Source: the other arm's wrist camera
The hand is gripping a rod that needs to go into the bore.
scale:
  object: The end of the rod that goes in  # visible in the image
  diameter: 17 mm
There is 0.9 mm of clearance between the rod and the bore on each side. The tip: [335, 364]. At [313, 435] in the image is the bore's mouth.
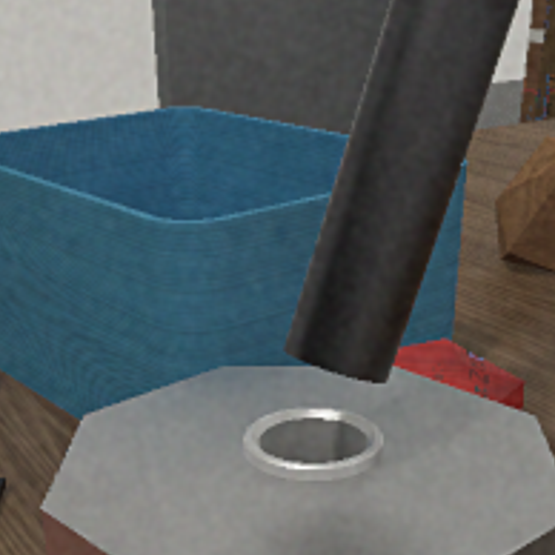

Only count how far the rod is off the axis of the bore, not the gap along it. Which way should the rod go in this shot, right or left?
It should go left.
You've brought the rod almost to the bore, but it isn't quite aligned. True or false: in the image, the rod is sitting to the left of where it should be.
False
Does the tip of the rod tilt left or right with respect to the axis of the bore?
left
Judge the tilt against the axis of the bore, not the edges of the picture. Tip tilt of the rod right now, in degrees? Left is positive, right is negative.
+17°
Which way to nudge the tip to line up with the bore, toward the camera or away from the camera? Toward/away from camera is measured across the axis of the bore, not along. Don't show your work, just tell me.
away
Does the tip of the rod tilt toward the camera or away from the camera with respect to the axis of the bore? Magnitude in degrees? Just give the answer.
13 degrees toward
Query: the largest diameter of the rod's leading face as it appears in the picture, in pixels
109
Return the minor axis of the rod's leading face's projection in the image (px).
16
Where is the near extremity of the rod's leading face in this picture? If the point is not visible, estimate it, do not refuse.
[339, 374]
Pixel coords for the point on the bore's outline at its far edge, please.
[314, 412]
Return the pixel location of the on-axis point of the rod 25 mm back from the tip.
[388, 202]
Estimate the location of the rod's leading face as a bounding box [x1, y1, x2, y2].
[283, 347, 387, 383]
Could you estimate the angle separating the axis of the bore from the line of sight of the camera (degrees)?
64
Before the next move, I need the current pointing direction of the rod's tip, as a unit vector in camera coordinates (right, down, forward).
[-0.28, 0.90, 0.32]
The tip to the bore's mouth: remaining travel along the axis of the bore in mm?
16.3 mm
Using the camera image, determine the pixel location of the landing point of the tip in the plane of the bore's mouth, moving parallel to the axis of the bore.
[333, 458]
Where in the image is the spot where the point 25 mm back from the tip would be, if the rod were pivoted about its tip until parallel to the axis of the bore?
[338, 200]
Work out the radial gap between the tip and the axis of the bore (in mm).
9.3
